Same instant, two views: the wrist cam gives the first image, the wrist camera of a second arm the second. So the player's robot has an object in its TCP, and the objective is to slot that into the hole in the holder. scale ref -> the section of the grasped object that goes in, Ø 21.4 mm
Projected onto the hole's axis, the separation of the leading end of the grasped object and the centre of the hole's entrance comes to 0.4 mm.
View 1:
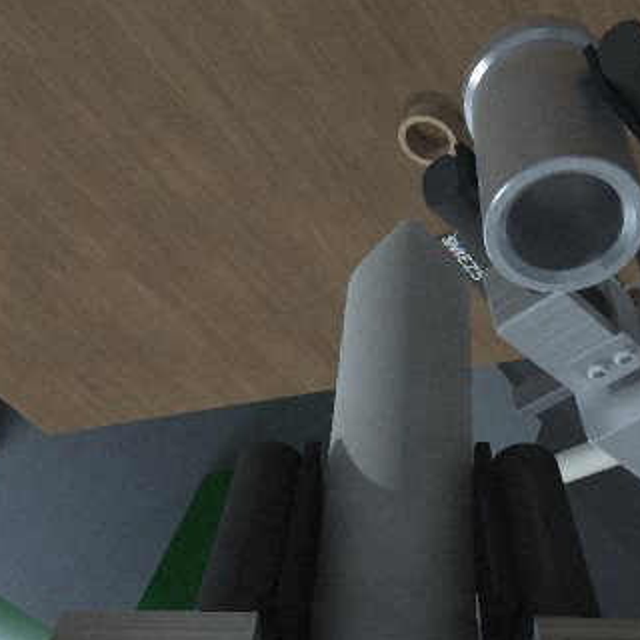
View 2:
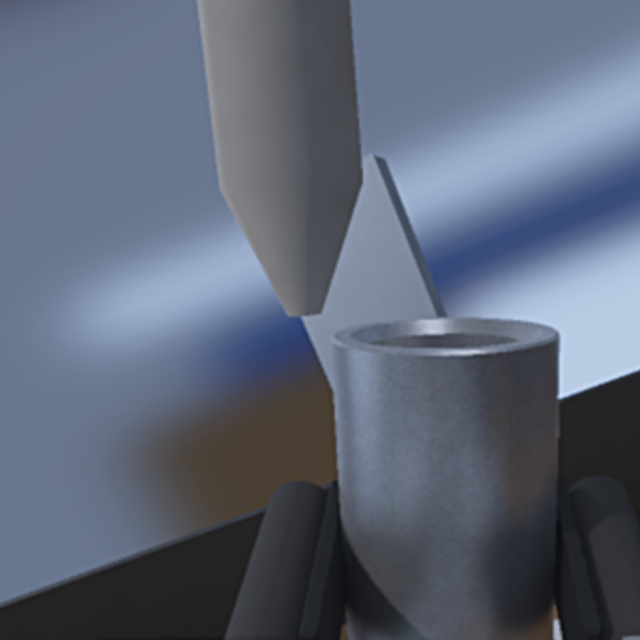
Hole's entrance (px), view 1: [565, 229]
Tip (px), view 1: [411, 230]
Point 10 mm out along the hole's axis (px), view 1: [572, 261]
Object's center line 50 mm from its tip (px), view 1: [402, 424]
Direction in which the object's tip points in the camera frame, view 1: [0.06, -0.73, 0.68]
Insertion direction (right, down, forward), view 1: [0.03, -0.72, 0.69]
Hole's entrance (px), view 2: [445, 332]
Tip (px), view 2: [304, 314]
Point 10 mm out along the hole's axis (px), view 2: [443, 256]
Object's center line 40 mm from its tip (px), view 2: [277, 33]
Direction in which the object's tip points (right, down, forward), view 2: [0.05, 0.96, 0.29]
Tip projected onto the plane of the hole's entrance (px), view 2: [304, 316]
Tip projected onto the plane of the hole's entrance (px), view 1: [411, 228]
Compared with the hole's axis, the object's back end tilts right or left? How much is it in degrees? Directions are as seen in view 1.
Left, 2 degrees
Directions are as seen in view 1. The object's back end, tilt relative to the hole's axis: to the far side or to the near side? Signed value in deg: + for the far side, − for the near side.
0
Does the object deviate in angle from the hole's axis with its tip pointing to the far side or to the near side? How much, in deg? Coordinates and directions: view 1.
0 degrees
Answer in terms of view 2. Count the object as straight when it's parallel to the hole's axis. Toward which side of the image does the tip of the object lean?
Right
